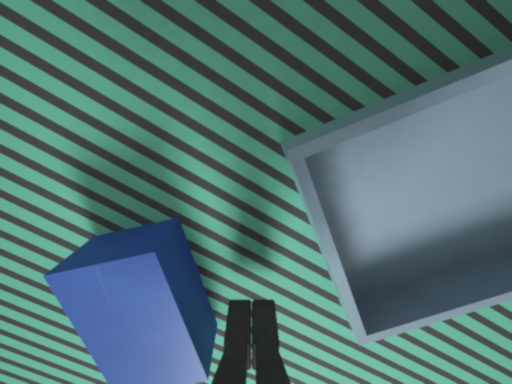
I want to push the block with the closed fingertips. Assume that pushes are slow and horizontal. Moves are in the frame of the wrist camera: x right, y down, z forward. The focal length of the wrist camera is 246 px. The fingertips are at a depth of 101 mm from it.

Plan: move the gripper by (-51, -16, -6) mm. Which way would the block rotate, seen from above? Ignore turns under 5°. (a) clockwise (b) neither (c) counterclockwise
c

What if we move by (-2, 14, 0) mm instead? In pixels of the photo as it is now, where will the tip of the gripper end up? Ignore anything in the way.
(246, 347)

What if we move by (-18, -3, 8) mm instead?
(211, 296)

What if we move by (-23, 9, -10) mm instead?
(188, 348)
